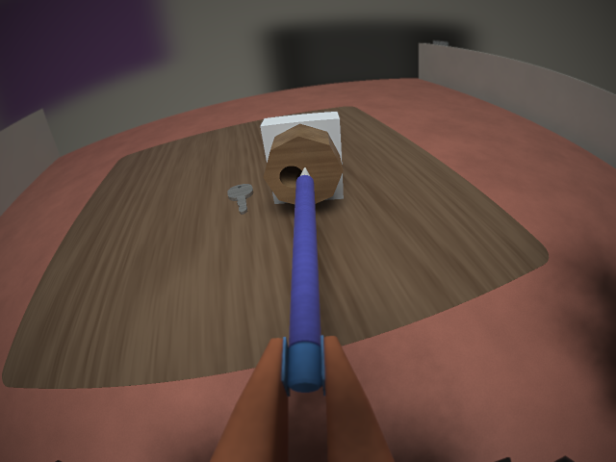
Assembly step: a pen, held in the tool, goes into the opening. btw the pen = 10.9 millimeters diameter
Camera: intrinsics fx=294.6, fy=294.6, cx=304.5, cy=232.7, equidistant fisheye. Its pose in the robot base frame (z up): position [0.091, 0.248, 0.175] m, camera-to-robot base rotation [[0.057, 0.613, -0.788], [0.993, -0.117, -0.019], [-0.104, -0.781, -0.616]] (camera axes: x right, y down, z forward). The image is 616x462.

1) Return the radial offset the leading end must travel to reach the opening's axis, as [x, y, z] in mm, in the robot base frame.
[-0.8, -10.8, -10.3]
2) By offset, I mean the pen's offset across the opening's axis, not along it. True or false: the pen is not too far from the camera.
True
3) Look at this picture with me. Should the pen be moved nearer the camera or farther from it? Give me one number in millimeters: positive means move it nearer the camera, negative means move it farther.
-12.2 mm
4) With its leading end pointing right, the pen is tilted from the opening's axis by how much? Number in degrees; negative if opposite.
-1
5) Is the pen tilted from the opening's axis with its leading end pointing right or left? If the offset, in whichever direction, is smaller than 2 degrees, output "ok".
ok
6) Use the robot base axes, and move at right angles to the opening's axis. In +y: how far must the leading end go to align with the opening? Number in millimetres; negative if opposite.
-10.8
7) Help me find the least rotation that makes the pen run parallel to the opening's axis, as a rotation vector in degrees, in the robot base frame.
[0, -1, -1]
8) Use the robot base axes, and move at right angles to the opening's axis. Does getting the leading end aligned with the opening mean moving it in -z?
Yes
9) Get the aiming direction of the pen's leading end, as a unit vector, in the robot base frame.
[-1.00, 0.06, 0.01]
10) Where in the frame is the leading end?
[305, 168]
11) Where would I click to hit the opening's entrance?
[291, 176]
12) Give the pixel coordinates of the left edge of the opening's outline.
[279, 175]
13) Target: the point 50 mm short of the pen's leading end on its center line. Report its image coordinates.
[305, 210]
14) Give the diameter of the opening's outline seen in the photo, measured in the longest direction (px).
24 px
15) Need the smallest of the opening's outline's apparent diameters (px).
21 px
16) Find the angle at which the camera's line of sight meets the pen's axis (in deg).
26 degrees
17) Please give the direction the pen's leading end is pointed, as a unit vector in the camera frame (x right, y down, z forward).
[0.00, -0.63, 0.78]
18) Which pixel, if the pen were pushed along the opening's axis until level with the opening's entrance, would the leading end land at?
[305, 162]
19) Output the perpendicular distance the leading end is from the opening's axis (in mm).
14.9 mm
